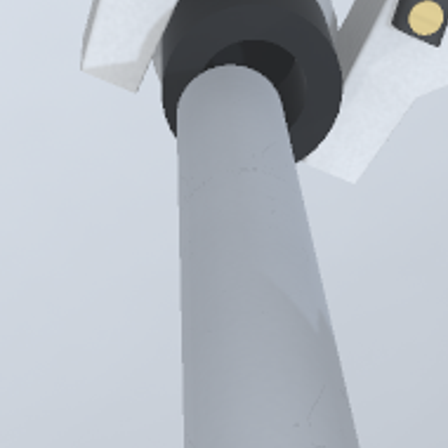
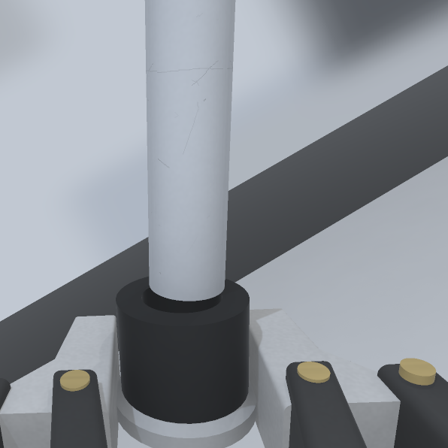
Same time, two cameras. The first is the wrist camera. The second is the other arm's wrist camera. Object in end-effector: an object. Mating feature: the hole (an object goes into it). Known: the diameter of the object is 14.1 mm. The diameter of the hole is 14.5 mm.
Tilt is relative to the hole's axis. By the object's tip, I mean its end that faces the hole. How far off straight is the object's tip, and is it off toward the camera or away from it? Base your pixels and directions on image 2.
3°, away from the camera
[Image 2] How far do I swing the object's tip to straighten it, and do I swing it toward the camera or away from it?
3°, toward the camera
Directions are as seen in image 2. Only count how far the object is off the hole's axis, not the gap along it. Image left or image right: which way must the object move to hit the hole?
Image left
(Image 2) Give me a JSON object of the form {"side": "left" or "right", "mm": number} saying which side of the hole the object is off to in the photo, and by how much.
{"side": "right", "mm": 1.0}
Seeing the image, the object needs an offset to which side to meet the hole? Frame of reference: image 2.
The left
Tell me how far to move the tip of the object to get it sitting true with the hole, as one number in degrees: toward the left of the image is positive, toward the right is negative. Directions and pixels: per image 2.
-2°
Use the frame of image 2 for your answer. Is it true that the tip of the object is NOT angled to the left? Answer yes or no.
no
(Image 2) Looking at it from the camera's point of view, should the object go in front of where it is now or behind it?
front
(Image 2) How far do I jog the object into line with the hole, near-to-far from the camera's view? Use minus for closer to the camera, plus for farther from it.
-4.2 mm
